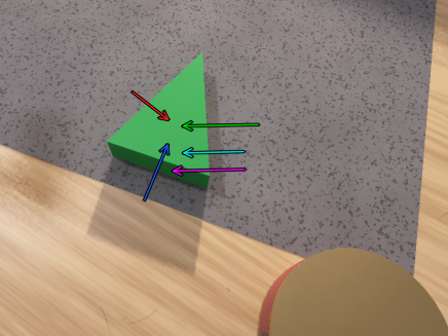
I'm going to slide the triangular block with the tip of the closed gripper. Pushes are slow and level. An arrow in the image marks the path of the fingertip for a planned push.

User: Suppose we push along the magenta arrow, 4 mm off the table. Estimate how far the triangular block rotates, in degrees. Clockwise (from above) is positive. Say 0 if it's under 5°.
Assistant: 49
